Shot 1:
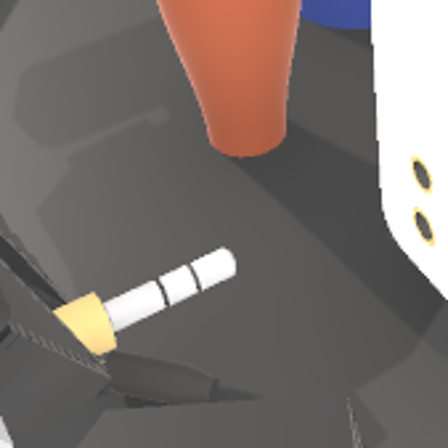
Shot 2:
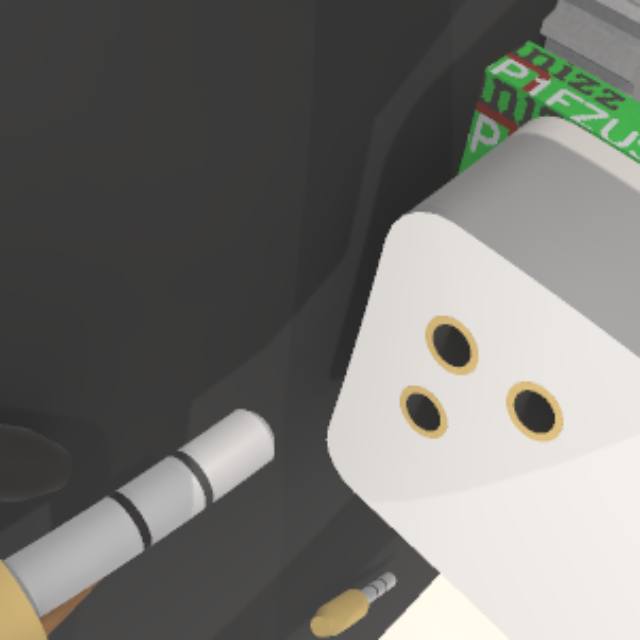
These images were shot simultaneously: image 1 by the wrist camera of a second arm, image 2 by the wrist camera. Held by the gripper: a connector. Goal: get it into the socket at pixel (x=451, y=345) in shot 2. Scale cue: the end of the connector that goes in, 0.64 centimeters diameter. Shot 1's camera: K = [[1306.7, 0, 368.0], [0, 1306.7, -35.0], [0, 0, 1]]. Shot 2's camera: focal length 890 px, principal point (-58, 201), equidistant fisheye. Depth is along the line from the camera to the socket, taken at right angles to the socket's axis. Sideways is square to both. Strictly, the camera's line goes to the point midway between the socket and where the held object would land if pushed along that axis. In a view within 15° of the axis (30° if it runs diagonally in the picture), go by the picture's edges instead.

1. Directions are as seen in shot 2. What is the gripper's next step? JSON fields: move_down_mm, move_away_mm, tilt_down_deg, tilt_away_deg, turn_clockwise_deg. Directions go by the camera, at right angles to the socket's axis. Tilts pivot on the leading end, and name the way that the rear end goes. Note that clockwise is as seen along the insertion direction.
{"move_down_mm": 6.4, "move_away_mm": 14.3, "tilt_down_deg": 0, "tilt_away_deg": -1, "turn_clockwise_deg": 0}
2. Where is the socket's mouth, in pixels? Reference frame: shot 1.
(423, 226)
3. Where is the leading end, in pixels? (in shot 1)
(231, 260)
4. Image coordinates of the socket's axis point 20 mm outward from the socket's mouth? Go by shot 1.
(345, 263)
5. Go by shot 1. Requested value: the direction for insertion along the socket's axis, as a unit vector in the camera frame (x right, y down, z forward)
[0.85, -0.31, 0.41]
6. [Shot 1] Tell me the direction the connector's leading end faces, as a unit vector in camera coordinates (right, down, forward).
[0.85, -0.32, 0.43]
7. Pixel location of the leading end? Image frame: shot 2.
(259, 430)
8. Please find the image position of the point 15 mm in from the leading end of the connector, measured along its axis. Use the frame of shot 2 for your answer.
(144, 511)
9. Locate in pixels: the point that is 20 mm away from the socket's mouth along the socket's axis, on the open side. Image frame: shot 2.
(359, 424)
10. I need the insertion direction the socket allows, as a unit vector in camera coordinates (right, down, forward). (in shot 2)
[0.86, -0.40, 0.31]
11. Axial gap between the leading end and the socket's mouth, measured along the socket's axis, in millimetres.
39.8 mm
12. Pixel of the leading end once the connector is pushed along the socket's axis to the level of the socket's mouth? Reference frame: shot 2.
(477, 258)
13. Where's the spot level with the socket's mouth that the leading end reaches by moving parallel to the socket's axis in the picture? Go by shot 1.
(386, 189)
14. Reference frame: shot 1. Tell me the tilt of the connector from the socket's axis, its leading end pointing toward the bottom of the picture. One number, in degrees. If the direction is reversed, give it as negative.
-1
